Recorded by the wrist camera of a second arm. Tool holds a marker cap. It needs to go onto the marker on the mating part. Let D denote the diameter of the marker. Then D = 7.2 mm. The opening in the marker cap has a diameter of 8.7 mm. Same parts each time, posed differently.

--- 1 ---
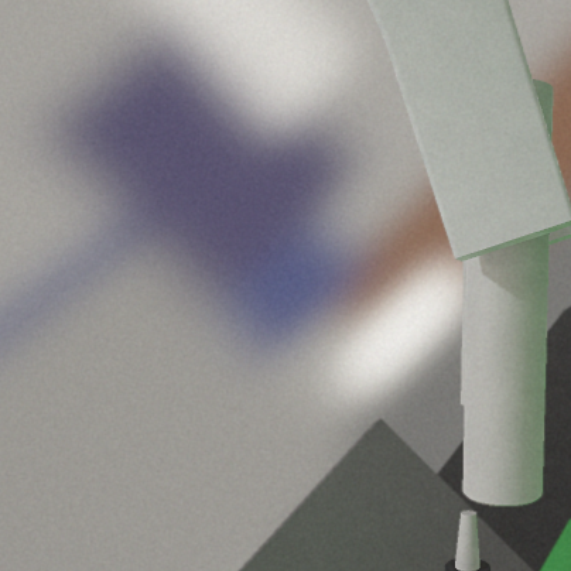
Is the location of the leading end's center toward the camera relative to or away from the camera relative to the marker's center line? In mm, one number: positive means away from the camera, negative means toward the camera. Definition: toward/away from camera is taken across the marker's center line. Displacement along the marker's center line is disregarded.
-0.8
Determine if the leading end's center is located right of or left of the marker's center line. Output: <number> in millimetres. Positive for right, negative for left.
4.7
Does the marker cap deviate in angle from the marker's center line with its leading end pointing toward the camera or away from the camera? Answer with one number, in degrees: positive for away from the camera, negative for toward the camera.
2
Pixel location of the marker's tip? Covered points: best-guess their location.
[468, 513]
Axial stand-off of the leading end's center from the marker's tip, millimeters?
3.2 mm

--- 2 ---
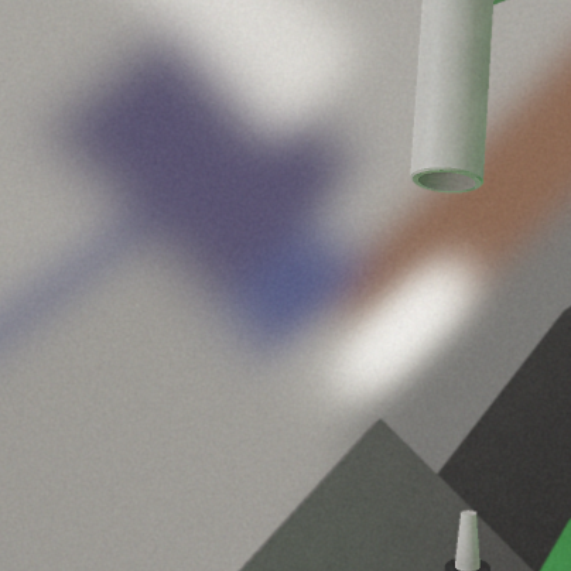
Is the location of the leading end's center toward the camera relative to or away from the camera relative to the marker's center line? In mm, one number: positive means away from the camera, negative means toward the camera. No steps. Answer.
9.2
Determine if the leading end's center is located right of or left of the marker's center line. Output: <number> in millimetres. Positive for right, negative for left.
-4.3
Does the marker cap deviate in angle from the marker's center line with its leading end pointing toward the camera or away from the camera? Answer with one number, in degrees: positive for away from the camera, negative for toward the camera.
-9
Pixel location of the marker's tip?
[468, 513]
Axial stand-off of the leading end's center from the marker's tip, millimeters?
47.8 mm

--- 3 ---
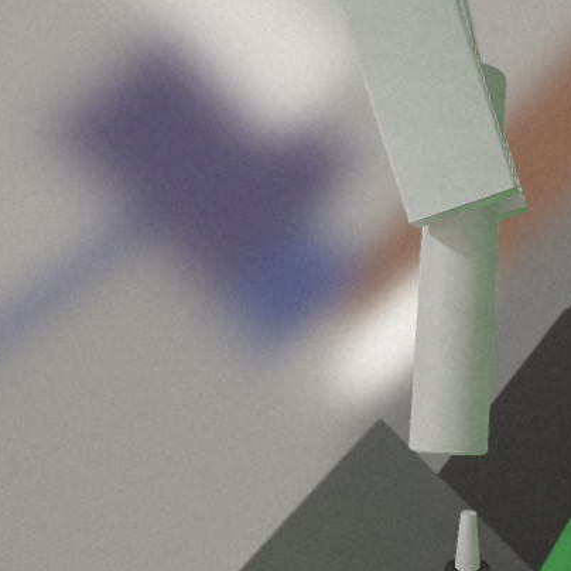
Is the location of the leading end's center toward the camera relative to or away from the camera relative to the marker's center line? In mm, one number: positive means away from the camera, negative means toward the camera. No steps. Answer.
0.6
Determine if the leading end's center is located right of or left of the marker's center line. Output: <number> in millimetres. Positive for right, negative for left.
-3.1
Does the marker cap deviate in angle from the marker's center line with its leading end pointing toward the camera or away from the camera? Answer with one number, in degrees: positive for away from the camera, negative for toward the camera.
-9
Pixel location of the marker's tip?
[468, 513]
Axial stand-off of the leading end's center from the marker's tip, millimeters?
8.6 mm

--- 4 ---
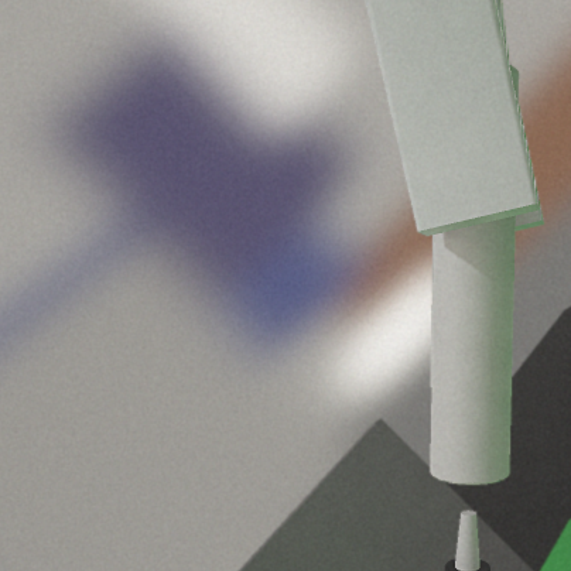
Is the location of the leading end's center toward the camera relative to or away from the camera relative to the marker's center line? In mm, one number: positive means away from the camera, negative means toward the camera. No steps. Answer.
-0.7
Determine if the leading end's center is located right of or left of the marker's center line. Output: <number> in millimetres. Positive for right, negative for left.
0.0
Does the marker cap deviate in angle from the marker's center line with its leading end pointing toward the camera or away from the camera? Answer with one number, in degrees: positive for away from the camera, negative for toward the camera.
0
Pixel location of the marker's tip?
[468, 513]
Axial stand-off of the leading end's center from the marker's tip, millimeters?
5.8 mm

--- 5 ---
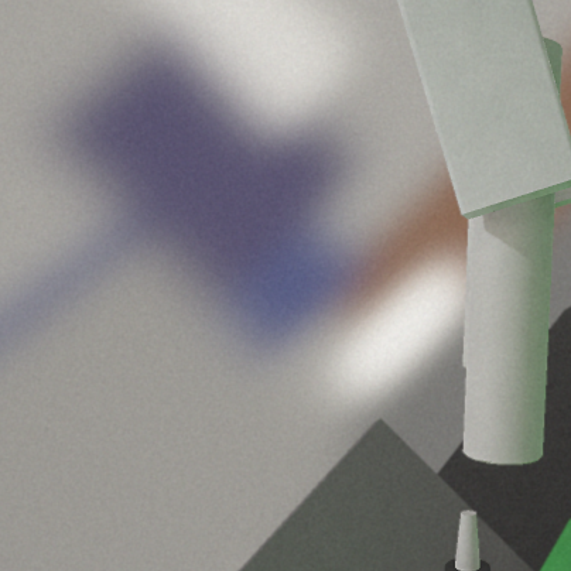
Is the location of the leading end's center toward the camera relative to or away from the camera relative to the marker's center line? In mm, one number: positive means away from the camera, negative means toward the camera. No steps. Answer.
-0.6
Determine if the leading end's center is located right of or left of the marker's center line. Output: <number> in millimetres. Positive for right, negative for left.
4.6
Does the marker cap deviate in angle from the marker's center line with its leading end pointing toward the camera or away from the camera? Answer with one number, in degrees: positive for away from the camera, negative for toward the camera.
1
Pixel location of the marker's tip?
[468, 513]
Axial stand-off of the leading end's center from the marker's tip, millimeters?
8.7 mm

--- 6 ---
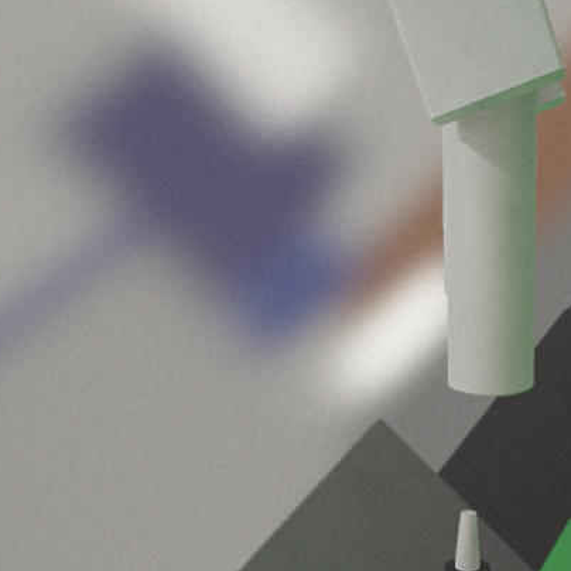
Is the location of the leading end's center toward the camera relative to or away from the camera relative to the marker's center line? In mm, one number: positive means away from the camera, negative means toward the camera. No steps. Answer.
-6.7
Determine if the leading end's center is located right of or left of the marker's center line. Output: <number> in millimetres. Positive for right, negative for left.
2.6
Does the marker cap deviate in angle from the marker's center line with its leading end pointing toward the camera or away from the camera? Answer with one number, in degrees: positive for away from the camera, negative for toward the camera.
7
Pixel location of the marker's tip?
[468, 513]
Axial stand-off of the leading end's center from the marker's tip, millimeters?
19.2 mm

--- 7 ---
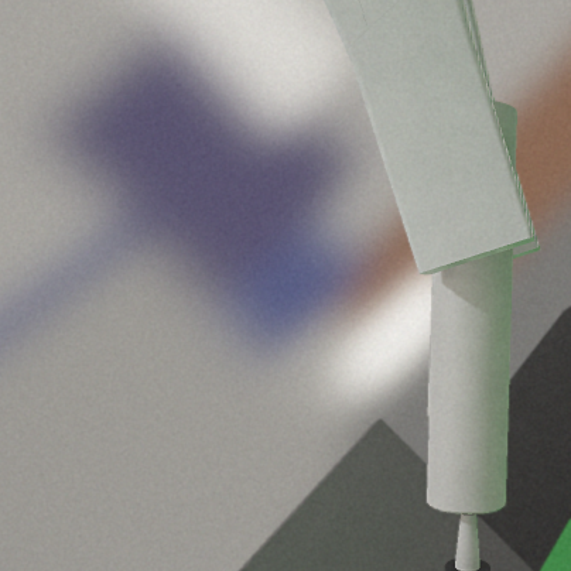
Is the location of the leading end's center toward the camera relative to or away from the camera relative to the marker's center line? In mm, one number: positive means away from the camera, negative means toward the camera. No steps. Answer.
-0.6
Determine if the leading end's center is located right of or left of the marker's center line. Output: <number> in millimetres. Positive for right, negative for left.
-0.4
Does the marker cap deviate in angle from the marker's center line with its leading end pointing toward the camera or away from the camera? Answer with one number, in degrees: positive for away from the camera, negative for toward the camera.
-3
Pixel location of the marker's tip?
[468, 513]
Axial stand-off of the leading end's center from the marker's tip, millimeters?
1.5 mm

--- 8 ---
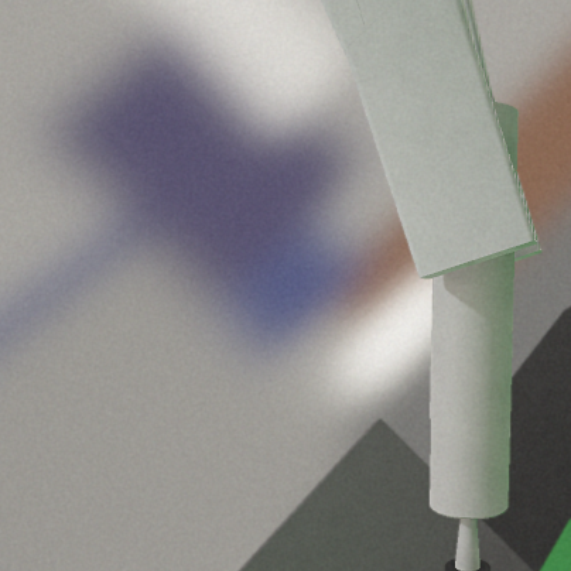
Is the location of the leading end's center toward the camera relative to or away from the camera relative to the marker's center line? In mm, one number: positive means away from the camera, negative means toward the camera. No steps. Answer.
0.0
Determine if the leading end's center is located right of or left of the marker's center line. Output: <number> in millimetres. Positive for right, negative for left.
0.0
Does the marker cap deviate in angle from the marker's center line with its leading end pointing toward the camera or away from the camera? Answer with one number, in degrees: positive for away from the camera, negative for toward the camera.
0
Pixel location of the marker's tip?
[468, 513]
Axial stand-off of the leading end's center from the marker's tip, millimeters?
0.9 mm
